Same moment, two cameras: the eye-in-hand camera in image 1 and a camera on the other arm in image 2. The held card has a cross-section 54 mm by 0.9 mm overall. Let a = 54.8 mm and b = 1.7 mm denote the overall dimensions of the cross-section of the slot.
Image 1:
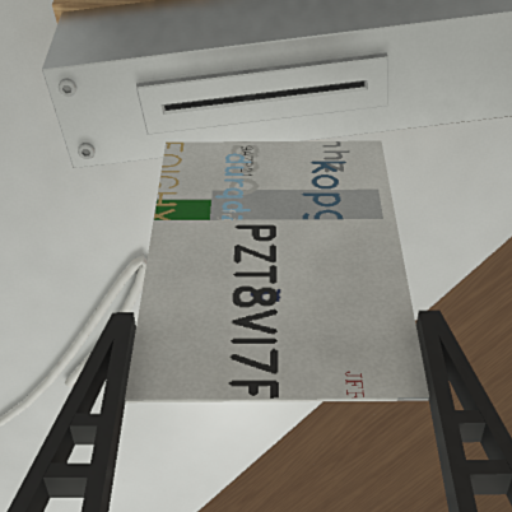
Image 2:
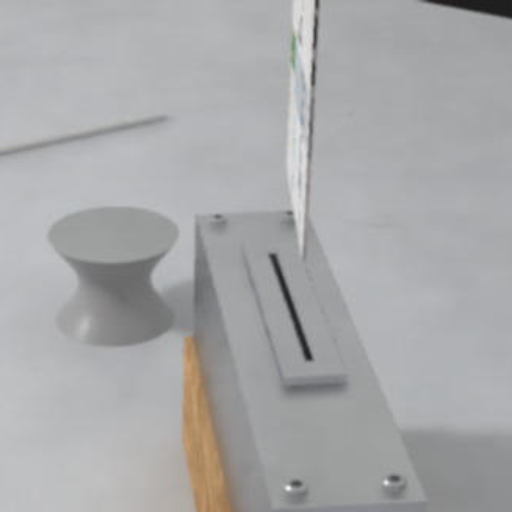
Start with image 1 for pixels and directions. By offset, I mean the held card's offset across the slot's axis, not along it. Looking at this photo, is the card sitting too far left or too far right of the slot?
It's sitting too far right.

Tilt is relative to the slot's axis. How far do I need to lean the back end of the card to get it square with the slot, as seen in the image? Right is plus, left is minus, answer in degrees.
2°

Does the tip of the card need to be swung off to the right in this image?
No.

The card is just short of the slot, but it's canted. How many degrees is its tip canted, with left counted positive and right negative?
-2°

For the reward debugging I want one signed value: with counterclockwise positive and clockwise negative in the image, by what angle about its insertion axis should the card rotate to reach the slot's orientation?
6°

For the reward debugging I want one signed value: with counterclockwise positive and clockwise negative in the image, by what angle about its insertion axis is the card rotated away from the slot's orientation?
-6°
